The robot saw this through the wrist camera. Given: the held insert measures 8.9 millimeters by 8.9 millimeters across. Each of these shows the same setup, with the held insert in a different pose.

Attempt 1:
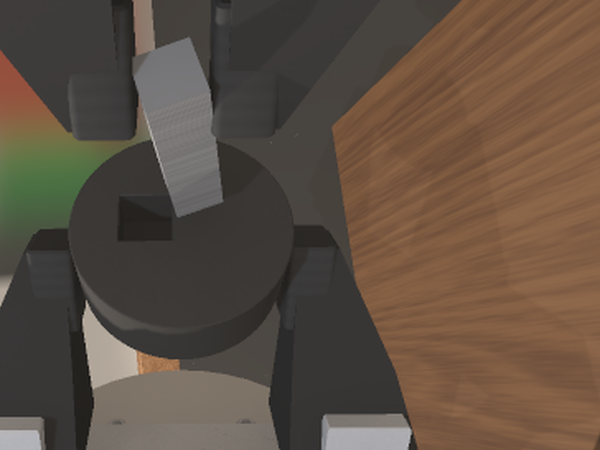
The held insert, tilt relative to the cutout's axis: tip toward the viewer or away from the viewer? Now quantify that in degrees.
away, 9°

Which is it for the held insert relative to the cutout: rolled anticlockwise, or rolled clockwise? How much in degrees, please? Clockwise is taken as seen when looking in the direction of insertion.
anticlockwise, 16°

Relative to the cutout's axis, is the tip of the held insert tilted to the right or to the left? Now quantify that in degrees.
right, 7°

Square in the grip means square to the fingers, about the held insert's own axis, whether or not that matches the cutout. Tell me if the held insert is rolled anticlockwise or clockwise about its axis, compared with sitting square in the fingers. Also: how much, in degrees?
anticlockwise, 17°

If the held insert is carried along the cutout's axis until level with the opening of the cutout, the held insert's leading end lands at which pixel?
(192, 199)

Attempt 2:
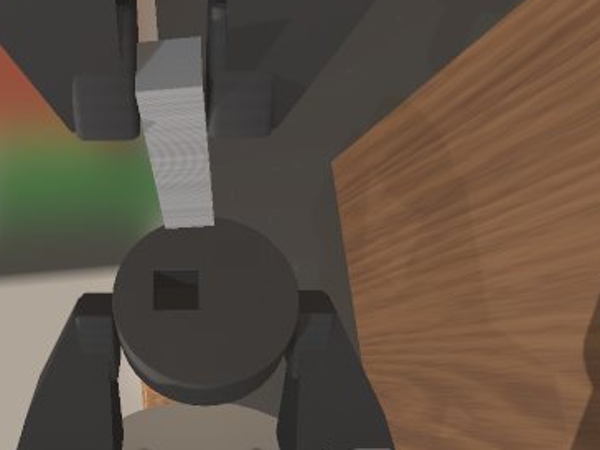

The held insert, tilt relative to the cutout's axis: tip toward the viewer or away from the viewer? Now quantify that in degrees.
0°

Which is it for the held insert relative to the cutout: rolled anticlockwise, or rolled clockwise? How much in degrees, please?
0°

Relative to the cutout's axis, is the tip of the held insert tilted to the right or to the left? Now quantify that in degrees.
right, 5°

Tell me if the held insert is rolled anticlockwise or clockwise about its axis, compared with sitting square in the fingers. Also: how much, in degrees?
0°

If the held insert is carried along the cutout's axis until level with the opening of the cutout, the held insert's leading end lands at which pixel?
(187, 280)
